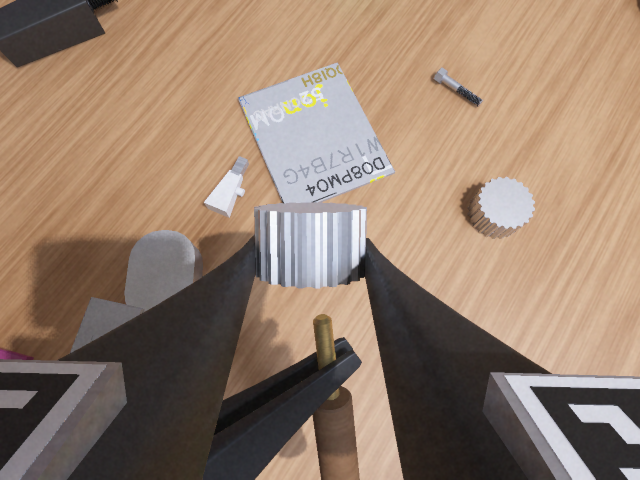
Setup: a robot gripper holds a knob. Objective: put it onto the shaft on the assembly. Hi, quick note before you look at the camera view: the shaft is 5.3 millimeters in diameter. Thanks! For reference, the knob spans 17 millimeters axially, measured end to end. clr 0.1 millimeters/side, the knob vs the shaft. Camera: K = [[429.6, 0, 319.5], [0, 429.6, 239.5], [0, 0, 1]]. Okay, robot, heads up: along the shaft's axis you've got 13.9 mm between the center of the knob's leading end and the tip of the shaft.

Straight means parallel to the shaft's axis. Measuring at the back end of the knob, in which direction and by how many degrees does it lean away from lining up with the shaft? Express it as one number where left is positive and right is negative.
-6°
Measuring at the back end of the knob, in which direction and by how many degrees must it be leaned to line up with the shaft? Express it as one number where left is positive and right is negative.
+6°
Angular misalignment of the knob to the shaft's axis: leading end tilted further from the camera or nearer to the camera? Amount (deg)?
9 degrees nearer
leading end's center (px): [310, 273]
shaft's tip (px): [321, 316]
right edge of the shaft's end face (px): [327, 316]
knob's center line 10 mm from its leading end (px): [310, 235]
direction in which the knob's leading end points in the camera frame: [0.00, 0.99, 0.17]
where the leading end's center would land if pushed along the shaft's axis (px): [316, 319]
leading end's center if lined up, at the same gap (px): [316, 270]
